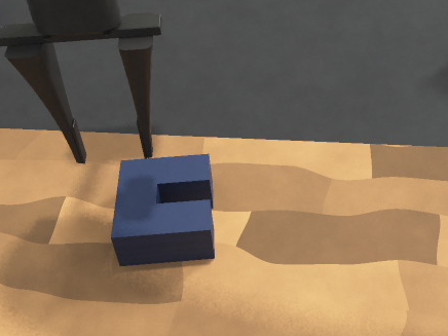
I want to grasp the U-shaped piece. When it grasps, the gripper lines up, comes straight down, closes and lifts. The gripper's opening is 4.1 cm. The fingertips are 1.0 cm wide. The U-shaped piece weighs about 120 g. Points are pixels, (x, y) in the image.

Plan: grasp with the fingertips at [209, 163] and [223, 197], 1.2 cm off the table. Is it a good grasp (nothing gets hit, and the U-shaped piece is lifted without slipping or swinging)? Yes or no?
No
